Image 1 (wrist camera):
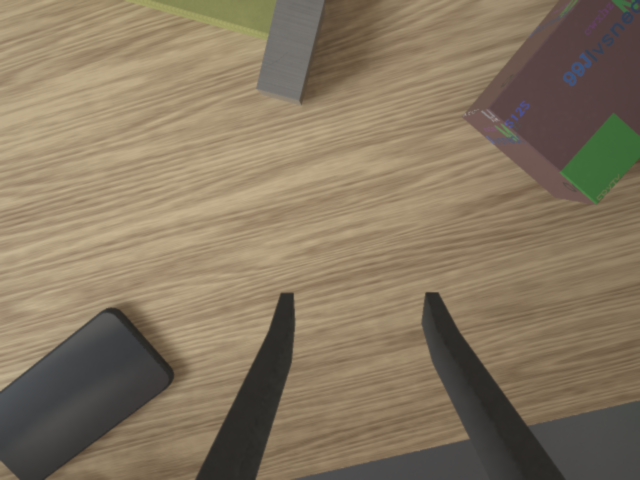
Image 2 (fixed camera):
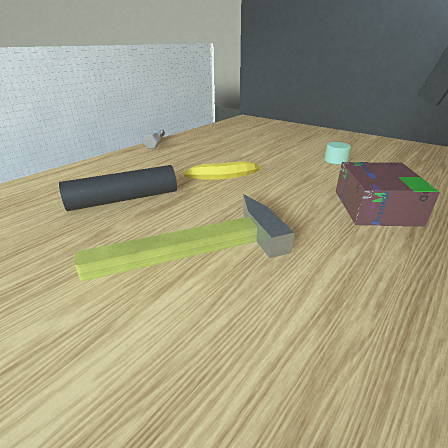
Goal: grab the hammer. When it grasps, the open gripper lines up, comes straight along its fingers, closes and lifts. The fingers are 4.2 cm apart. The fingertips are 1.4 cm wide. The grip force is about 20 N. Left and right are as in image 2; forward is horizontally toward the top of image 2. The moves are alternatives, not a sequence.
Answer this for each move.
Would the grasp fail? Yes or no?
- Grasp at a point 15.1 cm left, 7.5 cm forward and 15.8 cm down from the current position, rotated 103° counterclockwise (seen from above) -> Yes
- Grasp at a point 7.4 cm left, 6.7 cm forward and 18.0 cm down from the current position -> Yes
